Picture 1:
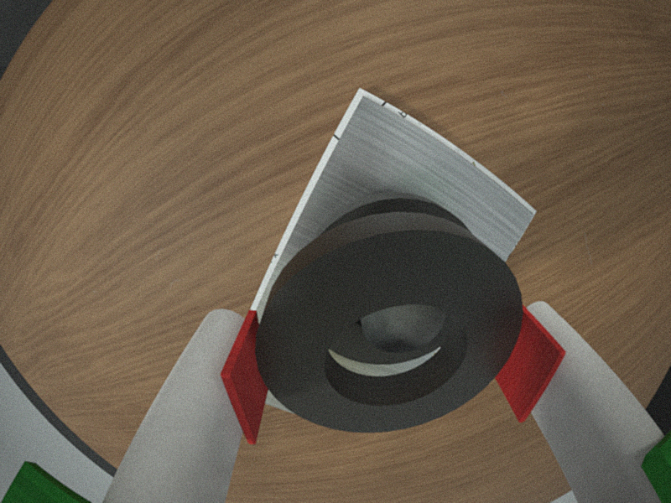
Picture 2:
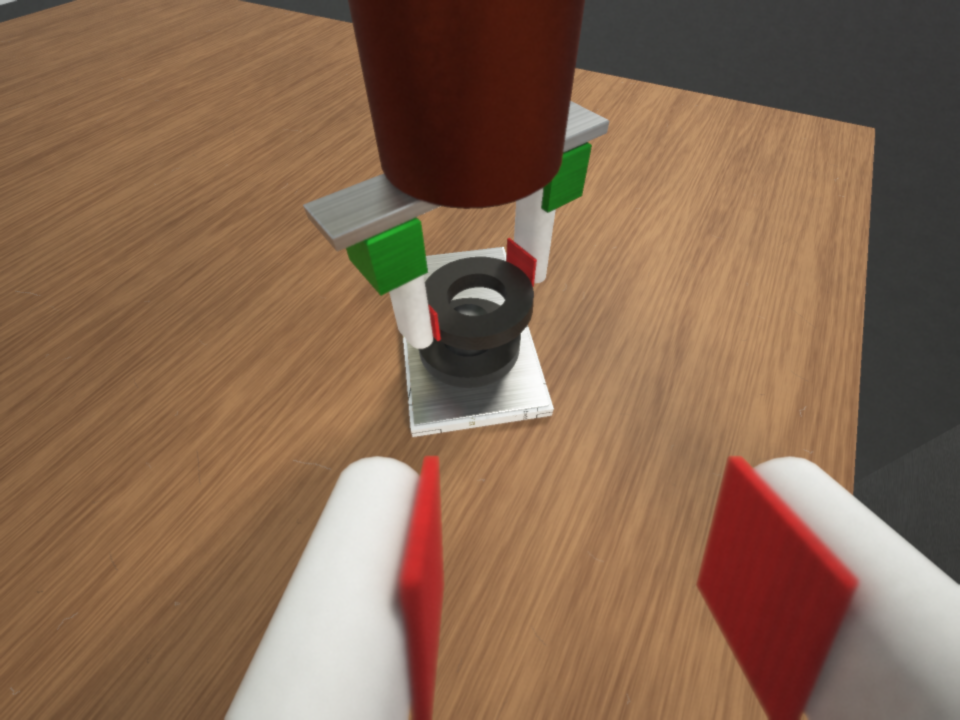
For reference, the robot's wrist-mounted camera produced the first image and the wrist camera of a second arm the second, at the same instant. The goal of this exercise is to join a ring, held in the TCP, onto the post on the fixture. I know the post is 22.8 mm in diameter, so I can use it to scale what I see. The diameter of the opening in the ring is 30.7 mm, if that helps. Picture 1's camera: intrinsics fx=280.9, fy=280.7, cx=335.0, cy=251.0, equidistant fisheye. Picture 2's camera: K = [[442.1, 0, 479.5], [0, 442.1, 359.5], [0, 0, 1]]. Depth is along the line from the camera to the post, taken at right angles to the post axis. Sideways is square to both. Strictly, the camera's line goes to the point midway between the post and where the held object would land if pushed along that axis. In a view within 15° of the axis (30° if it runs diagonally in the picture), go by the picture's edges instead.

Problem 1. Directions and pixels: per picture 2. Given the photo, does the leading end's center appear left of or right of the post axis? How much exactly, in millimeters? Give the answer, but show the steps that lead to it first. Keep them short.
Leading end at (477, 307), post at (468, 319)
Gap along the axis ≈ 7.1 mm
Pushed straight on, it lands at (477, 316)
Its miss has a component of 9.6 px right
Scale that way ≈ 1.85 px/mm
Offset = 9.6 / 1.85 = 5.2 mm
Answer: Right, 5.2 mm
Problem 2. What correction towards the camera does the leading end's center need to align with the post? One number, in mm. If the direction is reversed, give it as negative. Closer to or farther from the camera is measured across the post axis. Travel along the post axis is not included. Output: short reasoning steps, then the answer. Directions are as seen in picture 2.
Picture 2: leading end at (477, 307), post at (468, 319)
Picture 1: leading end at (390, 333), post at (405, 320)
Let g be the gap along the axis, d the offset away from picture 2's camera, and s the offset to the right in picture 2
s ≈ 5.2 mm
In picture 2 it looks 6.0 mm out along the axis: 0.67 g + 0.74 d - 0.01 s = 6.0
In picture 1 it looks -4.2 mm across the axis (right is positive): -0.85 d - 0.53 s = -4.2
Solving: g = 7.2 mm, d = 1.7 mm
Answer: 1.7
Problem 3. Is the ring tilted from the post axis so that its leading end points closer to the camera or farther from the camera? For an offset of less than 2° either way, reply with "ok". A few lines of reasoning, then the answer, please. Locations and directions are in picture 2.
Leading end at (477, 307)
10 mm back along its center line: (476, 293)
If it were straight, that would be at (477, 293)
The difference has a component of 0.3 px farther from the camera
At about 1.39 px/mm, that's 0.3 / 1.39 = 0.2 mm
Its back end leans asin(0.2 / 10) = 1° that way, so its leading end points closer to the camera
Answer: ok
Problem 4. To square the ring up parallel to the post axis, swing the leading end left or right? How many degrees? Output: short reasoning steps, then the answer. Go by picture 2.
Leading end at (477, 307)
10 mm back along its center line: (476, 293)
If it were straight, that would be at (477, 293)
The difference has a component of 0.8 px left
At about 1.95 px/mm, that's 0.8 / 1.95 = 0.4 mm
Its back end leans asin(0.4 / 10) = 2° that way, so its leading end points right
Answer: Left, 2°
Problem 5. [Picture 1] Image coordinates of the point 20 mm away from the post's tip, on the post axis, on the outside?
(424, 376)
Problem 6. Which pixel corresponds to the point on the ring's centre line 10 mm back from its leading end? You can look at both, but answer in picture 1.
(398, 364)
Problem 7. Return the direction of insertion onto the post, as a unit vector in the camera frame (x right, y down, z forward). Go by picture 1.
[0.00, -0.37, 0.93]
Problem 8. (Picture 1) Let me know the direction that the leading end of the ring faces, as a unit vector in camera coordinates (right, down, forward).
[-0.02, -0.41, 0.91]
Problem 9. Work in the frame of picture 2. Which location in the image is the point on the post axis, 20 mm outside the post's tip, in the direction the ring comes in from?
(466, 292)
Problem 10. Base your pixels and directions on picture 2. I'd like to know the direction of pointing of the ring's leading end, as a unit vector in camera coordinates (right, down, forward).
[0.05, 0.61, 0.79]
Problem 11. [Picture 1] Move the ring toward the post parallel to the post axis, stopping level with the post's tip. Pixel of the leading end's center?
(385, 316)
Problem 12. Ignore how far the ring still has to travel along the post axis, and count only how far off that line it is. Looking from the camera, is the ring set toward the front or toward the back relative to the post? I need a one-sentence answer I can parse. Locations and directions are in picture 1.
It is set toward the front.
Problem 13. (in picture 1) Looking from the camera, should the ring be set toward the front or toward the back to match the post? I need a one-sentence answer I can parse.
It should be set toward the back.
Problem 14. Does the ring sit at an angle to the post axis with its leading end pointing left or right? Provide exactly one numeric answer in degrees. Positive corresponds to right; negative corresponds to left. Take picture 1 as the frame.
-1
